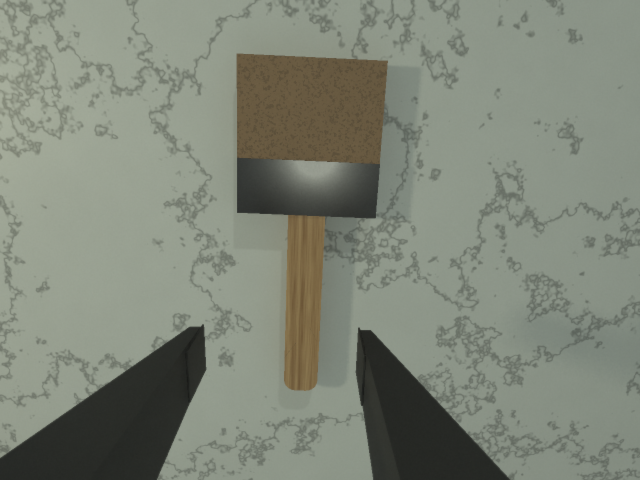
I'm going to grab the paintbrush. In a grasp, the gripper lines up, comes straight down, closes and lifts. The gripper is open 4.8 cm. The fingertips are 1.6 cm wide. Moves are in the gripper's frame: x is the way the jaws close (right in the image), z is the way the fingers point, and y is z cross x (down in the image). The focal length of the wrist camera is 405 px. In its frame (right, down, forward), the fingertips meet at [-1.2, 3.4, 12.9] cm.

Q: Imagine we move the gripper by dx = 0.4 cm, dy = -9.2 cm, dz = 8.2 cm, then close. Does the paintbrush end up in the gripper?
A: No.

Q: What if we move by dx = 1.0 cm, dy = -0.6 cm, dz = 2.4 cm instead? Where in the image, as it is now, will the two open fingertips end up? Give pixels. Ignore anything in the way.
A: [250, 300] and [379, 303]

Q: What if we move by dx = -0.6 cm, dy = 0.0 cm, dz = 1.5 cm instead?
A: [199, 324] and [335, 327]

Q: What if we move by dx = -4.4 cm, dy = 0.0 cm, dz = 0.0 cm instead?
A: [63, 344] and [216, 347]

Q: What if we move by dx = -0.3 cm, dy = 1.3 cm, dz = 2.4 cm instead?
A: [215, 346] and [340, 349]

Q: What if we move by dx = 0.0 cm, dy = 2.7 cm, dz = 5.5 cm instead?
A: [239, 339] and [342, 341]

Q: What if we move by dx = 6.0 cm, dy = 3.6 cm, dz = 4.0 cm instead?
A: [370, 377] and [480, 379]

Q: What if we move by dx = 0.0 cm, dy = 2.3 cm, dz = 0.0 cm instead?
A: [208, 410] and [353, 412]
